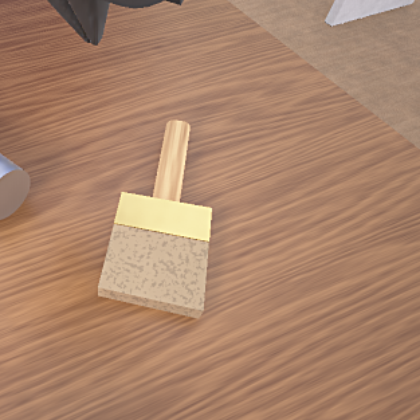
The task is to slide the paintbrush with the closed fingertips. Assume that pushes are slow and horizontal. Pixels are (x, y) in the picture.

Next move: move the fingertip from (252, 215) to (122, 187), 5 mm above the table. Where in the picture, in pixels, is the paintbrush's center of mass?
(162, 218)

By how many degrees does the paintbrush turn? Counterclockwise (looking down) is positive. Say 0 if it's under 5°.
42
